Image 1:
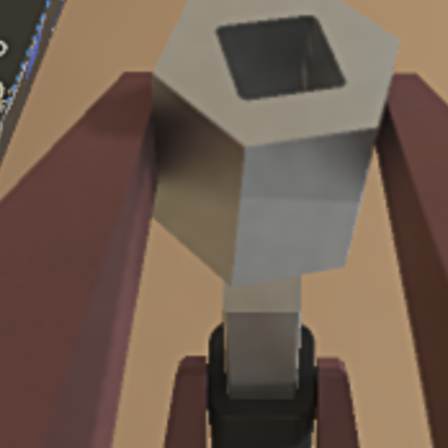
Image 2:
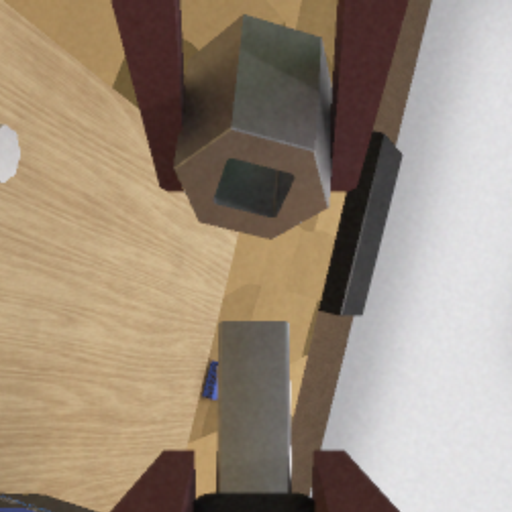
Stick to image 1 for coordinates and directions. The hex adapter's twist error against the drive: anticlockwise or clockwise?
The twist error is anticlockwise.
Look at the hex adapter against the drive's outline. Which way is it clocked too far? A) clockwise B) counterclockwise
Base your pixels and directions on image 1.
B
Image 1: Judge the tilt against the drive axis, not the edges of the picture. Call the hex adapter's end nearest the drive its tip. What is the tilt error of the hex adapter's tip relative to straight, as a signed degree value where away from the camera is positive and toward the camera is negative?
-4°
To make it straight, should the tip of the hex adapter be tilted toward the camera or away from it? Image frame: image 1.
The tip should be tilted 4° away from the camera.
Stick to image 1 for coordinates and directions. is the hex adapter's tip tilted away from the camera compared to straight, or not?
no
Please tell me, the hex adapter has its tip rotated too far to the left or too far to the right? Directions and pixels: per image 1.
Too far to the left.
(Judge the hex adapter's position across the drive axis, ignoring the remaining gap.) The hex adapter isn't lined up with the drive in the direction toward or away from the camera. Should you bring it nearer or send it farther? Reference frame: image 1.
Farther
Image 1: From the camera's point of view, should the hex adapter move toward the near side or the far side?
Toward the far side.
